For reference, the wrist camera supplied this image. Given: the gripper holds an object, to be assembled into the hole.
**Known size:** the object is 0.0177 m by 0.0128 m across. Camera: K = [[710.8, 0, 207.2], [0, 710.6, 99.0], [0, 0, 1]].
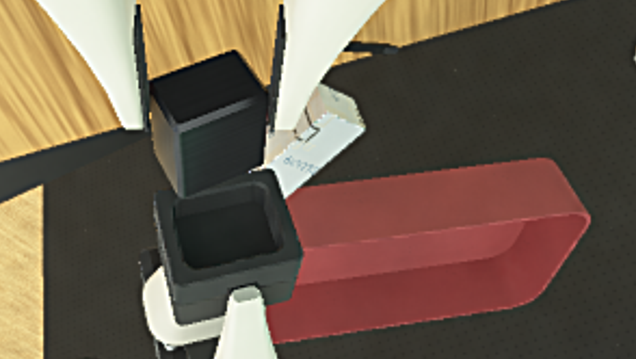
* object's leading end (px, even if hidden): (209, 158)
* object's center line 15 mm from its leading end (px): (208, 108)
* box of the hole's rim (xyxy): [169, 181, 286, 270]
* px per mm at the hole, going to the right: 4.8
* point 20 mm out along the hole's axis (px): (231, 174)
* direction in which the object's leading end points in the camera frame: [0.01, 0.65, 0.76]
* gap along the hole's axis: 20.7 mm
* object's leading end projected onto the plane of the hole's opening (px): (207, 210)
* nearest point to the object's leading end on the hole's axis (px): (231, 172)

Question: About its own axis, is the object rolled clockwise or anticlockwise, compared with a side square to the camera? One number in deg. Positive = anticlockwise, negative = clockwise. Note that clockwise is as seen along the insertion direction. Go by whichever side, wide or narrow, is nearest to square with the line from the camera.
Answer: 25

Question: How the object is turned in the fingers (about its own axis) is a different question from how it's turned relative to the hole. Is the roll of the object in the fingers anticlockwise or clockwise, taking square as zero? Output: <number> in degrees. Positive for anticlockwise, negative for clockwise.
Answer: 26

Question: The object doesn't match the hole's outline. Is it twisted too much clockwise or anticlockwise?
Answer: anticlockwise

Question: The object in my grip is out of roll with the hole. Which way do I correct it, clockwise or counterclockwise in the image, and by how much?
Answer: Clockwise, by 12°.

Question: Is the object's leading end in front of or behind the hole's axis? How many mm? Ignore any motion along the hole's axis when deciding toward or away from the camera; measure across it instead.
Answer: 2.8 mm behind

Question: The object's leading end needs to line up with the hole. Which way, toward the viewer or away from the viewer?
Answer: toward
